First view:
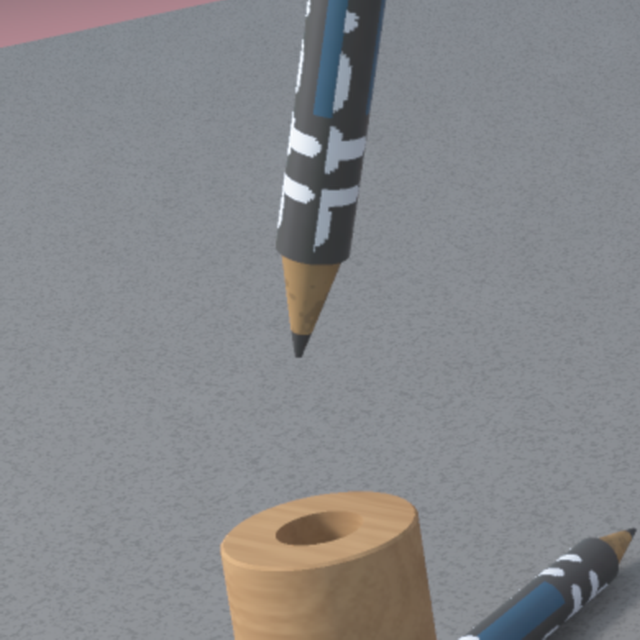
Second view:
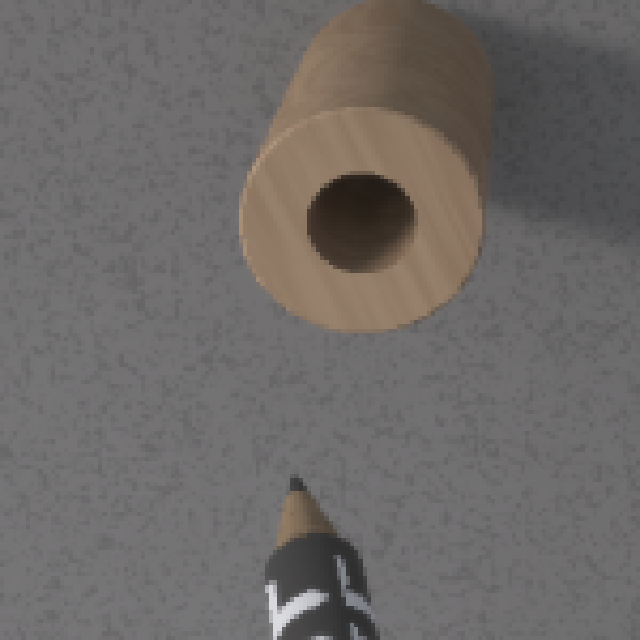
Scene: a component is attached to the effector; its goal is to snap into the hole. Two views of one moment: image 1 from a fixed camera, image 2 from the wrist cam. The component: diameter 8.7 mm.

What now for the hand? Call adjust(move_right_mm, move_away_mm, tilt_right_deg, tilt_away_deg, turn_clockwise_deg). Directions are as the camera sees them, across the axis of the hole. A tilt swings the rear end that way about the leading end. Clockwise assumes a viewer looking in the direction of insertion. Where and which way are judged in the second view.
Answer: adjust(0.6, -16.7, -14, -10, 0)
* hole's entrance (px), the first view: (319, 527)
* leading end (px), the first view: (298, 356)
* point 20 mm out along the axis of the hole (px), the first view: (296, 377)
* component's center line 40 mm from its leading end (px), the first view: (342, 39)
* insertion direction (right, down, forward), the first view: [0.11, 0.97, 0.20]
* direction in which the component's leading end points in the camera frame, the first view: [-0.18, 0.94, 0.28]
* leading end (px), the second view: (295, 478)
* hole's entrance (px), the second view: (361, 223)
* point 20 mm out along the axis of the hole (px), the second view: (346, 287)
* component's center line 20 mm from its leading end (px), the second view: (322, 618)
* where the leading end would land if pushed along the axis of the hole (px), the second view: (321, 368)
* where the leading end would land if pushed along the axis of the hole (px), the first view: (332, 575)
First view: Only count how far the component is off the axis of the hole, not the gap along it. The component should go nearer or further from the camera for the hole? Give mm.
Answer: Further, 16.7 mm.
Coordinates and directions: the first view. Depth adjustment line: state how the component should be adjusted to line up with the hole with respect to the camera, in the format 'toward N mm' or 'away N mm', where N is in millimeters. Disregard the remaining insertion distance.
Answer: away 16.7 mm
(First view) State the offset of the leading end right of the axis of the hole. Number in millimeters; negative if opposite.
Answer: +0.6
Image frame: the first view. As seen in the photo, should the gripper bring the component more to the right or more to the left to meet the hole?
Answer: It should bring it more to the left.
